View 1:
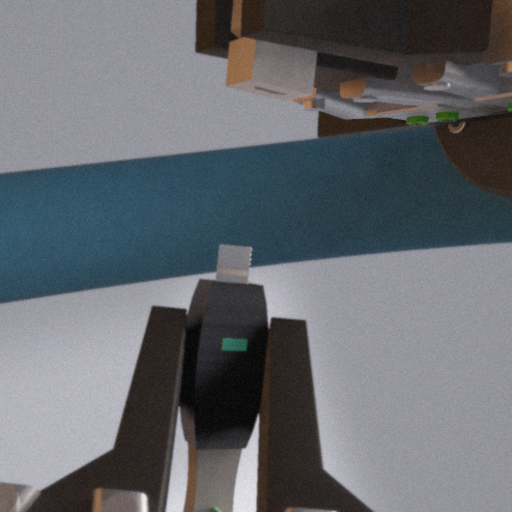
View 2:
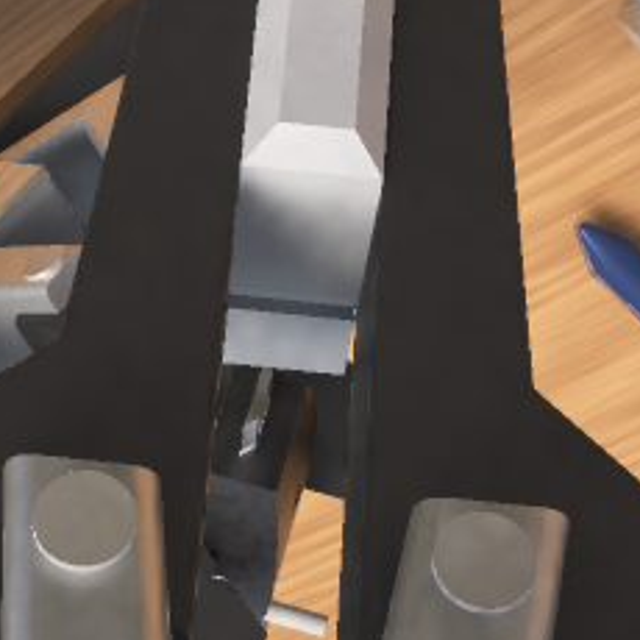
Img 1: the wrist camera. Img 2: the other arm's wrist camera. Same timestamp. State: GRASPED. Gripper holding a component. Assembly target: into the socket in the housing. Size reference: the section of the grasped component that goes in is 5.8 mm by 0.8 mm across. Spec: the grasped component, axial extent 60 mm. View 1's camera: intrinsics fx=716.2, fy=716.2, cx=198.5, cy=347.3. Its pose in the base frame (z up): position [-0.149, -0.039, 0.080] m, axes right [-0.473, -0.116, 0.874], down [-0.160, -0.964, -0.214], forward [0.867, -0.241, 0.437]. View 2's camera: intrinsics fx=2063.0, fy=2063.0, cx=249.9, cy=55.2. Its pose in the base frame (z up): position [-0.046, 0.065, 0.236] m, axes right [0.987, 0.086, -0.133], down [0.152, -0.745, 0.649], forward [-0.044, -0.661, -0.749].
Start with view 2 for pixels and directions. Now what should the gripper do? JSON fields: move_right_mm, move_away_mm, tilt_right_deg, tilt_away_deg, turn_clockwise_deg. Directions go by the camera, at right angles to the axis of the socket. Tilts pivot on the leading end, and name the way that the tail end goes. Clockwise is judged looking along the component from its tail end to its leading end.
{"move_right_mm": 1.0, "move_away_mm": -4.3, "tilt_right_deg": 0, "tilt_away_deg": 0, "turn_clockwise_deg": 11}
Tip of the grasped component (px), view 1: (234, 245)
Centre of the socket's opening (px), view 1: (269, 91)
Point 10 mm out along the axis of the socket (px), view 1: (262, 154)
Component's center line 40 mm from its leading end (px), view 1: (211, 482)
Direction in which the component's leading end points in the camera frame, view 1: [0.09, -0.99, -0.14]
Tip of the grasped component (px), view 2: (260, 393)
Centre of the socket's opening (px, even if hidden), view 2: (291, 278)
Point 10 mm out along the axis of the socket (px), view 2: (280, 352)
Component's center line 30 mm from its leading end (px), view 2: (241, 549)
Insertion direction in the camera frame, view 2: [0.05, -0.57, -0.82]
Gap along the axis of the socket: 25.2 mm
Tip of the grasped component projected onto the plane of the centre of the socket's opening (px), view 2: (282, 216)
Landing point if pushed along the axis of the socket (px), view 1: (250, 84)
